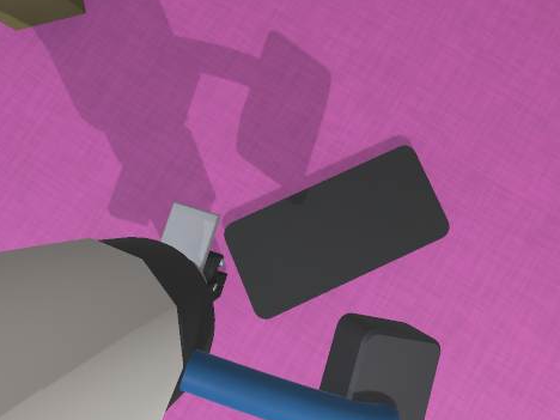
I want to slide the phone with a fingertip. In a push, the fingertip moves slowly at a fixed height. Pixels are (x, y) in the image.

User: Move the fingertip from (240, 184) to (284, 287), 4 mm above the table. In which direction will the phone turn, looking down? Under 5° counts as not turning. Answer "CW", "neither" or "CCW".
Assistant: CCW
